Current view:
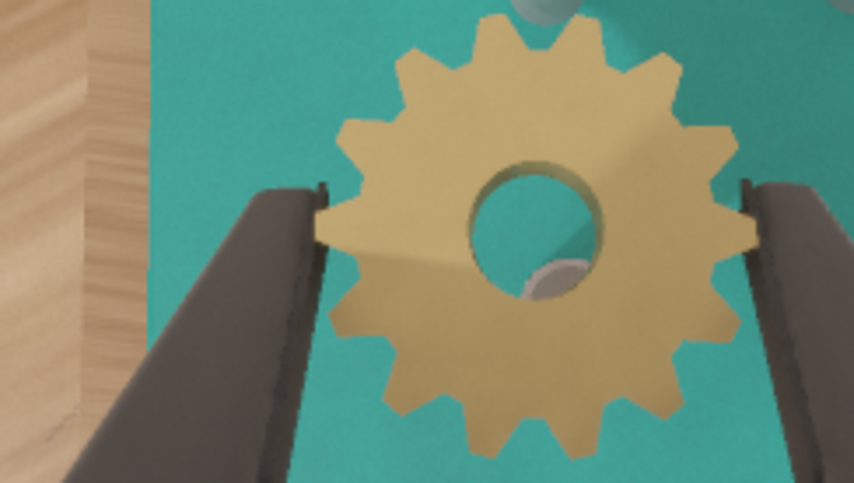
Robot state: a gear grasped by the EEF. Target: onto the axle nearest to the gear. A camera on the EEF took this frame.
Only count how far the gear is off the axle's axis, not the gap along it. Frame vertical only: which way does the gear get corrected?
Toward the bottom
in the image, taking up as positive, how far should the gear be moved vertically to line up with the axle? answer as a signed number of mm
-7.1 mm
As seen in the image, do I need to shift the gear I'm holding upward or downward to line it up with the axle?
downward
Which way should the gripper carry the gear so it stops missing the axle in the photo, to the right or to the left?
It should carry it to the right.
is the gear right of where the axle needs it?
no
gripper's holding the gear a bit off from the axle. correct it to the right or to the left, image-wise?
to the right
